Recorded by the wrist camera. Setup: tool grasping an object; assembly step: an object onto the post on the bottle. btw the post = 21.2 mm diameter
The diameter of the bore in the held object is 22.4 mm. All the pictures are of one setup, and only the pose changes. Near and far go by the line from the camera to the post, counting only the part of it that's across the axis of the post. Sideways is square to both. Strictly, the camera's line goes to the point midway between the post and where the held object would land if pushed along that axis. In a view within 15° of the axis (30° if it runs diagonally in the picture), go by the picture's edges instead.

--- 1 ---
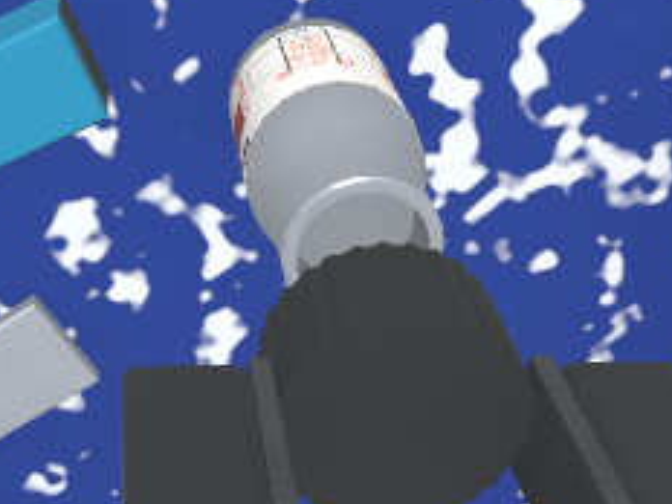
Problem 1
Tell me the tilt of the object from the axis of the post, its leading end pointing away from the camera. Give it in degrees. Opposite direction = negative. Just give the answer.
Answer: 0
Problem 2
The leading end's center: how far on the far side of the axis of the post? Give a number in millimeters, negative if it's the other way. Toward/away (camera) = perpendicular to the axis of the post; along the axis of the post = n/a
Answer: -1.0
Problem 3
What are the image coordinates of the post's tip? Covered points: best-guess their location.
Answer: [362, 253]

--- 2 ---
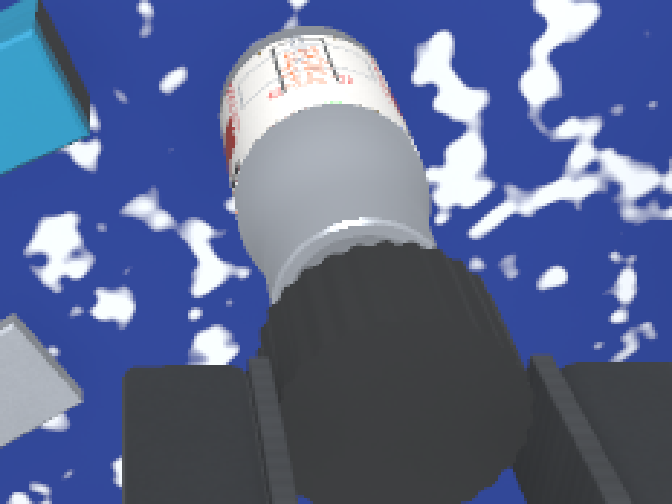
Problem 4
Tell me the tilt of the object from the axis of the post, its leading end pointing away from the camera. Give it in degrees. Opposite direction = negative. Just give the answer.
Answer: 0
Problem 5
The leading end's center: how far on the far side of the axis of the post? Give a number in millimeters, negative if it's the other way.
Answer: 0.3
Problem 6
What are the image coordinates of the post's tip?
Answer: [360, 298]

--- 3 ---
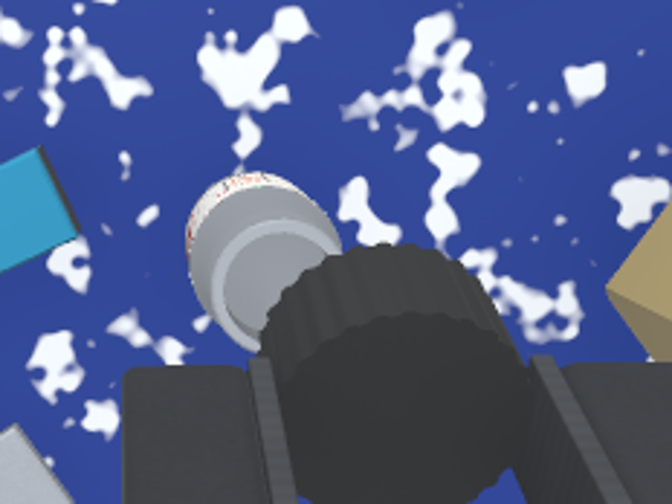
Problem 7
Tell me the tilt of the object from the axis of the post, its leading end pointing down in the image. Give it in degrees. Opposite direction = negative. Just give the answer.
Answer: -19
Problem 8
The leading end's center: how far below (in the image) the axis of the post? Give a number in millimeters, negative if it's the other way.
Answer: -1.5
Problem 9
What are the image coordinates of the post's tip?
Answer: [280, 289]

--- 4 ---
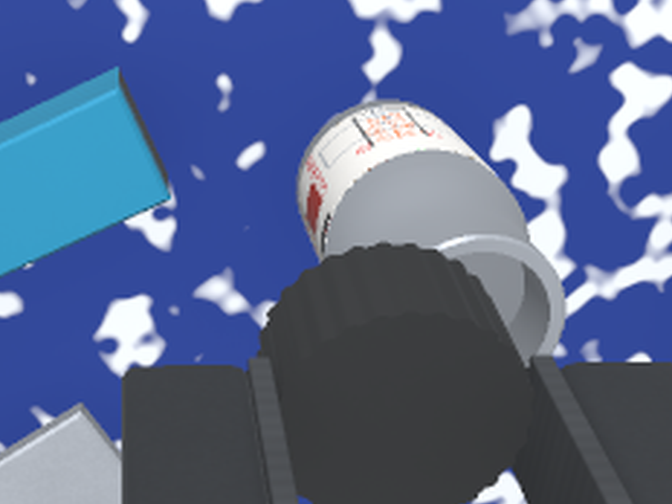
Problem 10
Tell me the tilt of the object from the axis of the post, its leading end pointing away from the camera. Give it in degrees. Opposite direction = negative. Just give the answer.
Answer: -7
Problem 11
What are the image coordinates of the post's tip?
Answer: [474, 323]

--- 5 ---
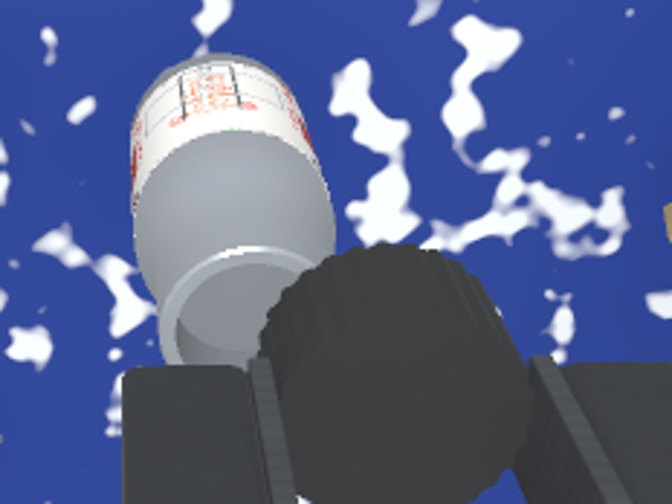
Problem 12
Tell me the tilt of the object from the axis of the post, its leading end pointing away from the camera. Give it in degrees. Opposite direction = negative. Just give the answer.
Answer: 0
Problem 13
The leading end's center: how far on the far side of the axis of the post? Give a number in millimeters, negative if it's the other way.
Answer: 6.6
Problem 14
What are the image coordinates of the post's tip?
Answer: [251, 331]

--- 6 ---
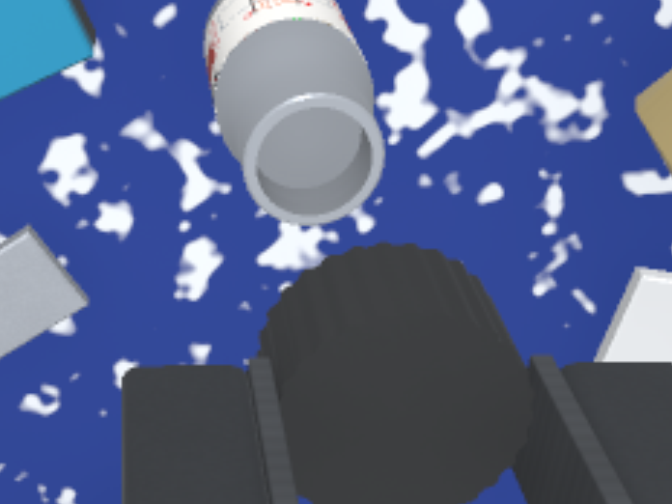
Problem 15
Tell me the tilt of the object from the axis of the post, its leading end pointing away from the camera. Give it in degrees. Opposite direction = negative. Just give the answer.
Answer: 0
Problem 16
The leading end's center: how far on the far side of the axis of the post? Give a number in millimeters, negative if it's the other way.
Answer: 0.0
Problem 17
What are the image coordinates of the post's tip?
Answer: [314, 162]
